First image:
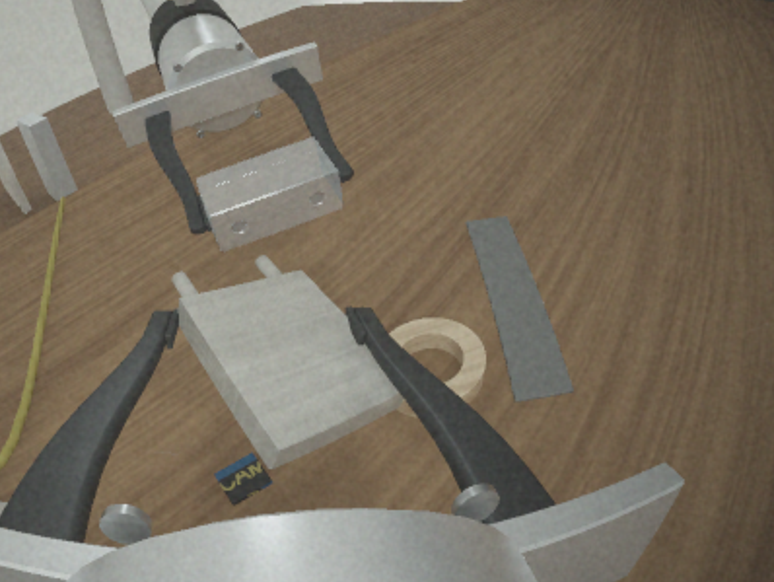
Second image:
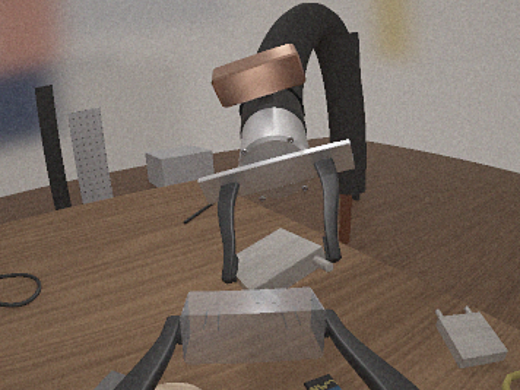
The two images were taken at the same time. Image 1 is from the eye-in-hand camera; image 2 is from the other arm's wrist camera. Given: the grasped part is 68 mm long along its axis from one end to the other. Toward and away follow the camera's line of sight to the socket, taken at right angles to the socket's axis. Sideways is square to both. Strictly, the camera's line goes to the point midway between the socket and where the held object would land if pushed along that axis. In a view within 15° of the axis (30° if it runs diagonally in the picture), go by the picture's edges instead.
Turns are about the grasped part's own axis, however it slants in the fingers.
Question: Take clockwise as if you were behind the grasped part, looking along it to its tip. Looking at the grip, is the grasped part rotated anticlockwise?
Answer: no
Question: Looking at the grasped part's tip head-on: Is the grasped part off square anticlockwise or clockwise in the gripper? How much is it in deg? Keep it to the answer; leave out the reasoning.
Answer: anticlockwise, 10°
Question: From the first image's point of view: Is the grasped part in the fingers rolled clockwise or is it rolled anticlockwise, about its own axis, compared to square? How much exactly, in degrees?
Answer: clockwise, 10°
